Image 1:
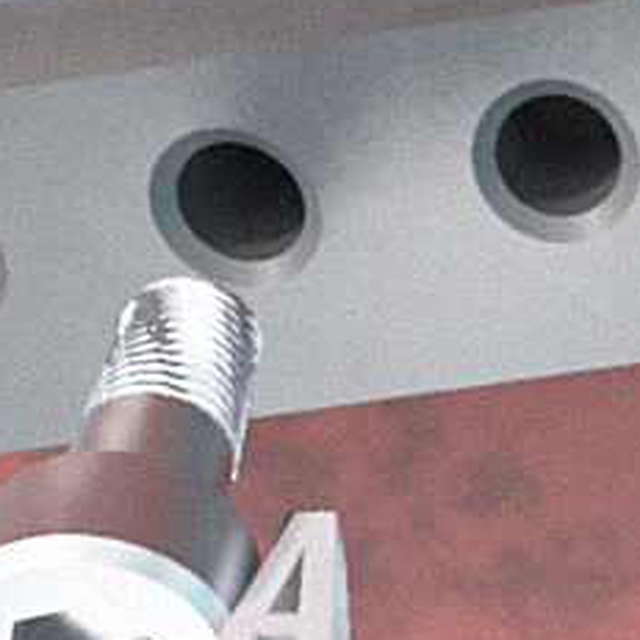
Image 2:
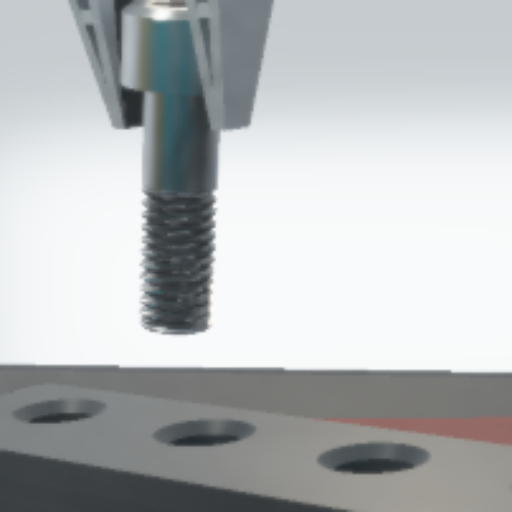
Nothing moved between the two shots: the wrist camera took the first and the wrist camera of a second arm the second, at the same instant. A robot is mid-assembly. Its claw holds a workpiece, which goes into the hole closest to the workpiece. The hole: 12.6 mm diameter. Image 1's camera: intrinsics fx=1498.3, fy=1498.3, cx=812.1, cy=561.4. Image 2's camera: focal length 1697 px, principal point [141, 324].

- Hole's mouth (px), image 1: [236, 210]
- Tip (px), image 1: [195, 334]
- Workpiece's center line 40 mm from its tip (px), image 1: [114, 585]
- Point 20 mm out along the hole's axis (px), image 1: [176, 295]
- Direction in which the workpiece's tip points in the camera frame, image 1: [-0.19, -0.55, 0.81]
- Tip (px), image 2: [175, 324]
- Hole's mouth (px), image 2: [204, 432]
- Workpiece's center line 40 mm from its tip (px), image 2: [183, 68]
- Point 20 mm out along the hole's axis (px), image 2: [195, 309]
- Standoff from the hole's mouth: 18 mm
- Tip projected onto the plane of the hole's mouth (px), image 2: [183, 439]
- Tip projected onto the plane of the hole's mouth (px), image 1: [247, 254]
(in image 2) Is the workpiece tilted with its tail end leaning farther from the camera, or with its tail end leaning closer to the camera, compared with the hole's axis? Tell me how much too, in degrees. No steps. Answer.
Closer, 6 degrees
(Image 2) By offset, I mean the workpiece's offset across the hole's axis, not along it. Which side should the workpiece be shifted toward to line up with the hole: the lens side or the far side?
the far side
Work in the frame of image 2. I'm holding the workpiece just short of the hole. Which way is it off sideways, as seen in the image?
Left.
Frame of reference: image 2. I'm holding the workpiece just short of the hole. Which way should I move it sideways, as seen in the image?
Right.
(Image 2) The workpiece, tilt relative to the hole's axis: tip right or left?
Left
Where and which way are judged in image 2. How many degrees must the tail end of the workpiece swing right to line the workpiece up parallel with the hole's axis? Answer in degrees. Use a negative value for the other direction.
-6
